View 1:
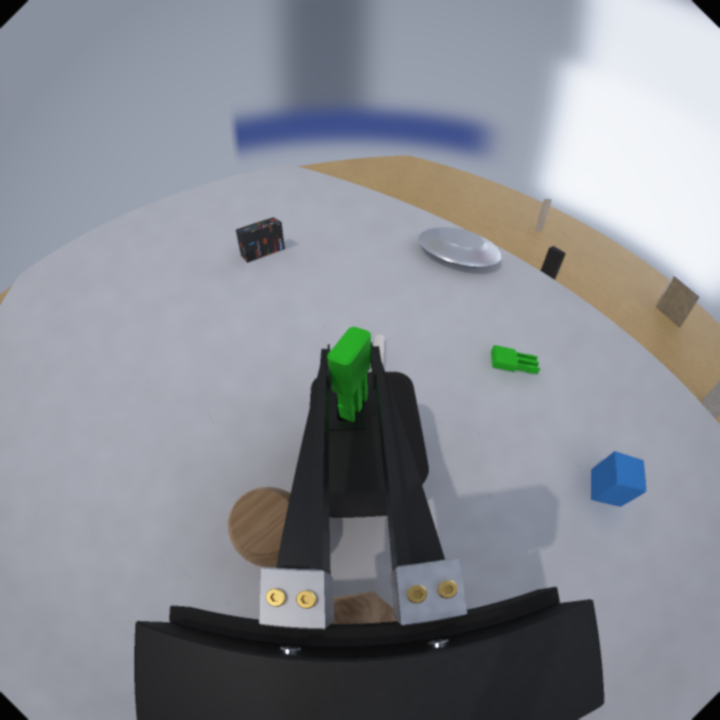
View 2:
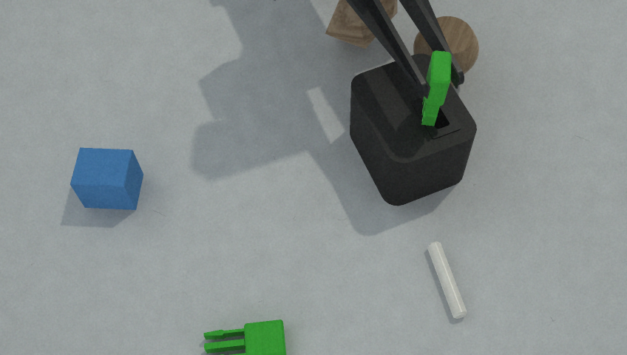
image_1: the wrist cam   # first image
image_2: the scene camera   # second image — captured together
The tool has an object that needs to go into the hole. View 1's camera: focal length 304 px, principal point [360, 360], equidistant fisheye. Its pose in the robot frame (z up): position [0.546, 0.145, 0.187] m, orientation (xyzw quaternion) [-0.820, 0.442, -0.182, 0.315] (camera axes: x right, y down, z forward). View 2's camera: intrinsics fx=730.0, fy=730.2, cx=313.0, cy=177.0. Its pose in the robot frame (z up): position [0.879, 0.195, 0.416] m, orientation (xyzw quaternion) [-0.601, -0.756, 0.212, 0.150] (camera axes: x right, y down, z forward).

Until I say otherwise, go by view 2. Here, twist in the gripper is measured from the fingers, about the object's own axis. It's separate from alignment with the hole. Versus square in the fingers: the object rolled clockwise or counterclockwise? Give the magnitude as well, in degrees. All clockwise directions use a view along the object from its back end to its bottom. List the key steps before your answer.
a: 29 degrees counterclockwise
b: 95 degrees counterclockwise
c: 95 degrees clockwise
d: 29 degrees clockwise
Across its bottom, its midline runs from [421, 113] to [434, 114]
Square in the fingers, that would run from [422, 116] to [434, 112]
So it's rolled about 29° clockwise
So: d
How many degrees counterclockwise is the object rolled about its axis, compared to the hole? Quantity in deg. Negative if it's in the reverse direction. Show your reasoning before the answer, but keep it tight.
Across its bottom, its midline runs from [421, 113] to [434, 114]
Matched to the hole, that would run from [422, 116] to [434, 112]
So it's rolled about 29° clockwise
So: -29
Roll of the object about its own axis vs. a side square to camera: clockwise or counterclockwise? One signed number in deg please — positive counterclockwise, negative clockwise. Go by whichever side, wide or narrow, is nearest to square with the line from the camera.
10
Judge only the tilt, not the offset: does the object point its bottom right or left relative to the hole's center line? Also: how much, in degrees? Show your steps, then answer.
Bottom at [428, 114]
30 mm back along its center line: [436, 83]
If it were straight, that would be at [434, 83]
The difference has a component of 2.5 px right
At about 1.79 px/mm, that's 2.5 / 1.79 = 1.4 mm
Its back end leans asin(1.4 / 30) = 3° that way, so its bottom points left
So: left, 3 degrees
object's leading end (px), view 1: [353, 407]
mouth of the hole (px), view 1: [345, 404]
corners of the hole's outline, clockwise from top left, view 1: [337, 390], [353, 389], [355, 420], [337, 421]
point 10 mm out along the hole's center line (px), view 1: [345, 393]
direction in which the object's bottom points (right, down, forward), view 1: [0.02, 0.69, 0.72]
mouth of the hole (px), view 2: [436, 114]
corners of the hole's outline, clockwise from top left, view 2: [421, 104], [435, 99], [450, 124], [436, 129]
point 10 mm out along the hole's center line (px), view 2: [438, 104]
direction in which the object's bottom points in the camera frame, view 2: [-0.02, 0.50, 0.87]
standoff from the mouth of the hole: 0.3 mm
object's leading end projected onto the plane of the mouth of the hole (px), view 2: [428, 114]
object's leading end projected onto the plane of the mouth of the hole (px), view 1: [353, 407]
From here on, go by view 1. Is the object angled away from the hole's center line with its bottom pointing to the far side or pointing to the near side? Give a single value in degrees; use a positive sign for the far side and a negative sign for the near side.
-1
